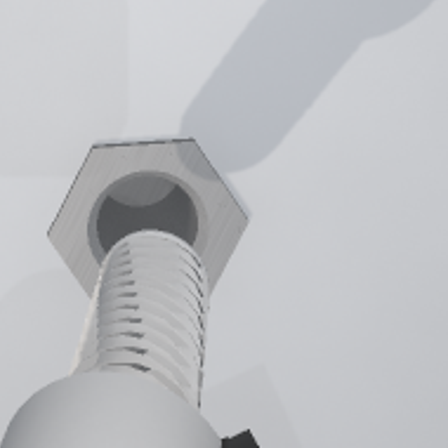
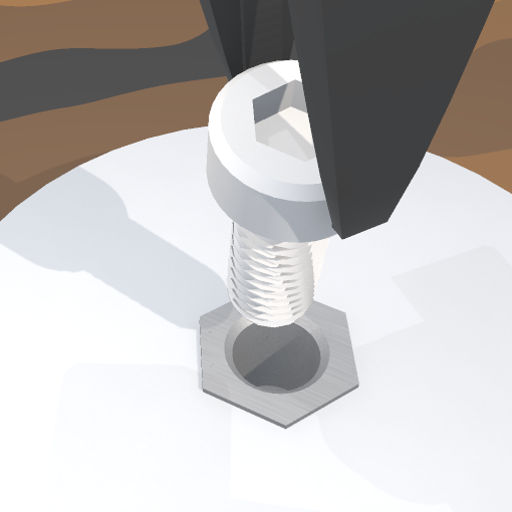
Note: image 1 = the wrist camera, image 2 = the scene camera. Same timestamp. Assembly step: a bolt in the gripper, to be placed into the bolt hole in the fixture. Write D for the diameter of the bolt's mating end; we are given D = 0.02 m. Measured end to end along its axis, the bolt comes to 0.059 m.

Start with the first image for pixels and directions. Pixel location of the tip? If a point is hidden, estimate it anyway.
[155, 279]

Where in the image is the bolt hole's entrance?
[148, 229]

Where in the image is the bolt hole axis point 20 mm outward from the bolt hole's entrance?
[156, 285]

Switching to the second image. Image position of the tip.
[270, 289]

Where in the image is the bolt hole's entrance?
[276, 349]

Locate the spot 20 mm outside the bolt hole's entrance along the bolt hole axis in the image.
[282, 296]

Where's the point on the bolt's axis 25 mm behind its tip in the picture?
[280, 228]

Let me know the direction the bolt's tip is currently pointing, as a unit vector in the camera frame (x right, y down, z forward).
[-0.02, 0.56, 0.83]

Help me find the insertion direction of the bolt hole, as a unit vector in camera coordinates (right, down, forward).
[0.00, 0.71, 0.71]

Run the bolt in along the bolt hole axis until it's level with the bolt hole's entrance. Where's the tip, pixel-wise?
[264, 350]

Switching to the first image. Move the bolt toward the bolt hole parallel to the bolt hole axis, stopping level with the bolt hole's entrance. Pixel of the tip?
[146, 216]

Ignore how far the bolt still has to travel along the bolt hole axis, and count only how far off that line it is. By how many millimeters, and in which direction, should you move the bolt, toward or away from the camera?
3.0 mm away from the camera

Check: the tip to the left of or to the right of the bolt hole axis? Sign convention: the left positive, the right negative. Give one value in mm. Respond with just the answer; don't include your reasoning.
+0.1

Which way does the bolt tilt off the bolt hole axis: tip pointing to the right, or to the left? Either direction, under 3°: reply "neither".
right
